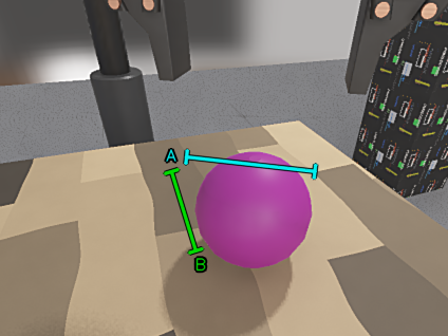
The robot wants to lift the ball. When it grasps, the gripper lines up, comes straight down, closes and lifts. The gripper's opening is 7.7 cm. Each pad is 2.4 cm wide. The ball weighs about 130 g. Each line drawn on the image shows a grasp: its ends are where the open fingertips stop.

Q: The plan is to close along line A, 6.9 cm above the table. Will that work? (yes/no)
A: no
